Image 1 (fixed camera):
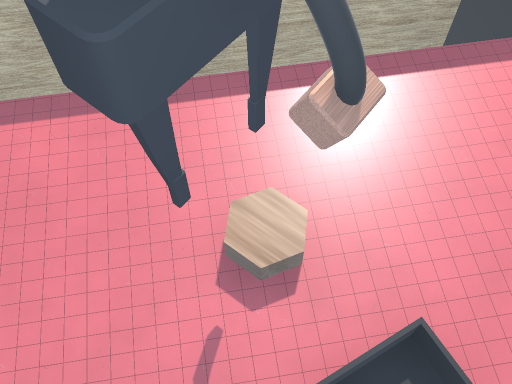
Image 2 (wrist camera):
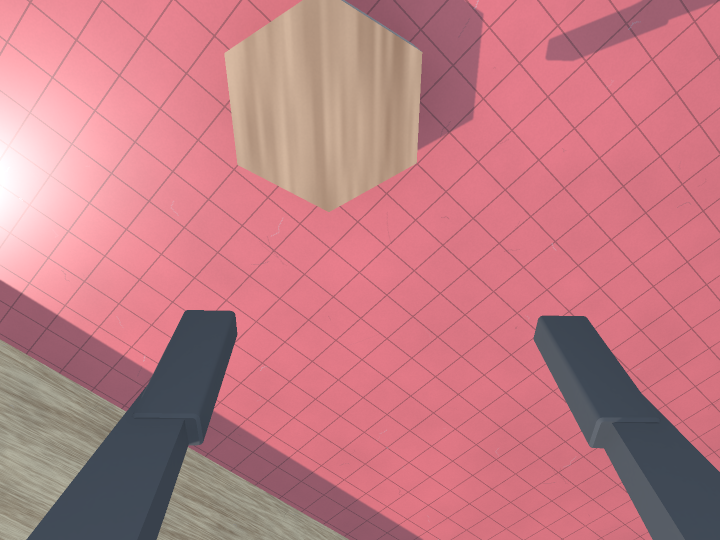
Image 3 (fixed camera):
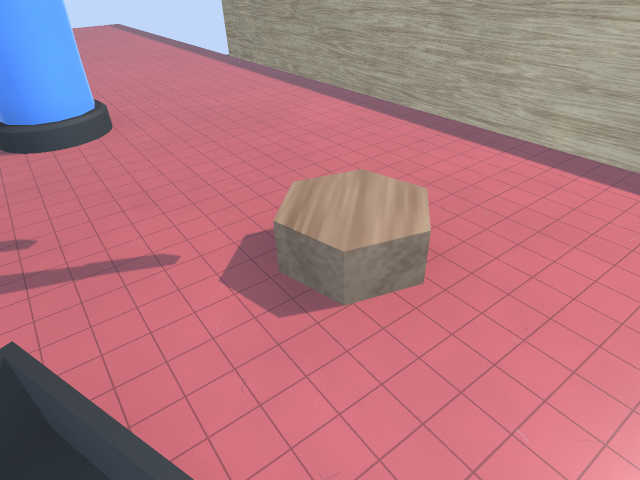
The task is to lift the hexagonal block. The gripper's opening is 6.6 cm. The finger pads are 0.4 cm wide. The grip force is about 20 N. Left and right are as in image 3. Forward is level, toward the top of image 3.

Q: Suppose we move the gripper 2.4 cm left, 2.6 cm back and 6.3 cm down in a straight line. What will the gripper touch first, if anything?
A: Nothing
